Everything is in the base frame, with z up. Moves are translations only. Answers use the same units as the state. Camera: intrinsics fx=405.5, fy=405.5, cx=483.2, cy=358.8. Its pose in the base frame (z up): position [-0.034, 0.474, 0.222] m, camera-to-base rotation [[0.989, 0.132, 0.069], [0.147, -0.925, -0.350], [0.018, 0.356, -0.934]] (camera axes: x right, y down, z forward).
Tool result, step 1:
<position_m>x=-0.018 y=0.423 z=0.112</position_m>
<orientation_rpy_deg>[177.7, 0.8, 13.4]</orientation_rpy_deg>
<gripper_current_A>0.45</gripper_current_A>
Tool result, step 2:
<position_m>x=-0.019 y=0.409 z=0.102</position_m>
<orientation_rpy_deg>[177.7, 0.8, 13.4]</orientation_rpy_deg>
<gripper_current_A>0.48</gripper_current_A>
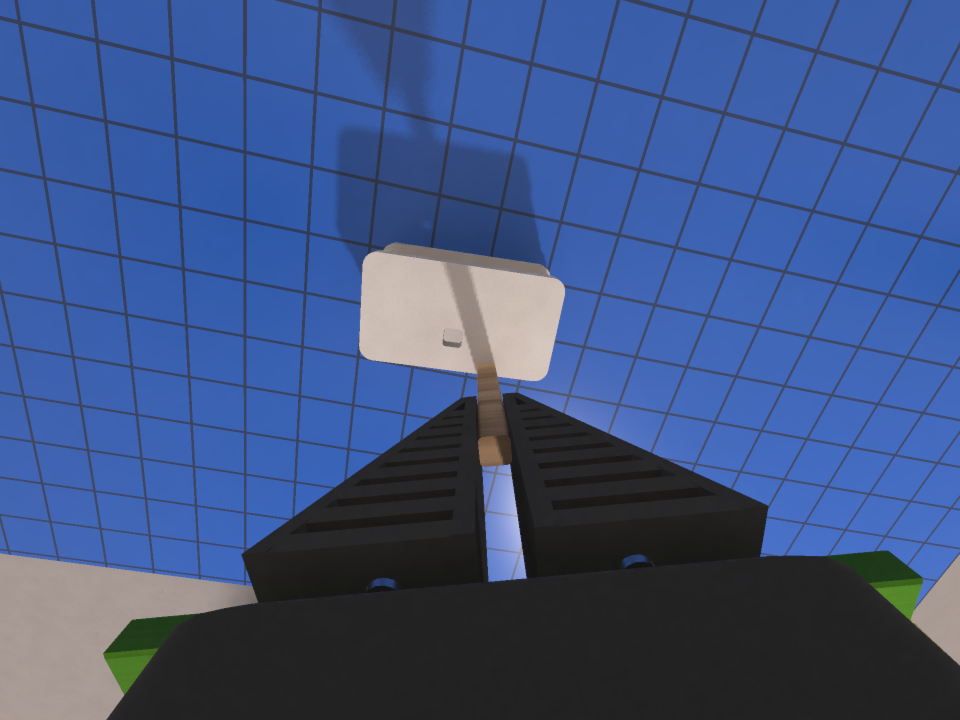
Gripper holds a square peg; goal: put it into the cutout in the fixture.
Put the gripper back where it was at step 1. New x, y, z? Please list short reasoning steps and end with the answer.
Now at x=-0.019 y=0.409 z=0.102
Move by x=0.001 y=0.014 z=0.010
x: -0.019 + 0.001 = -0.018
y: 0.409 + 0.014 = 0.423
z: 0.102 + 0.010 = 0.112
=> x=-0.018 y=0.423 z=0.112
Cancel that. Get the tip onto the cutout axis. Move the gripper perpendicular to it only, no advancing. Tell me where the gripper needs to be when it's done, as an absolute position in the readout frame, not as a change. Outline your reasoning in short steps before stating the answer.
Now at x=-0.019 y=0.409 z=0.102
Move by x=-0.018 y=0.014 z=0.000
x: -0.019 - 0.018 = -0.037
y: 0.409 + 0.014 = 0.423
z: 0.102 + 0.000 = 0.102
=> x=-0.037 y=0.423 z=0.102
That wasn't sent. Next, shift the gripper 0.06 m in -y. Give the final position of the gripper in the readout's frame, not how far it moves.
x=-0.019 y=0.349 z=0.102
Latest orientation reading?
[177.7, 0.8, 13.4]
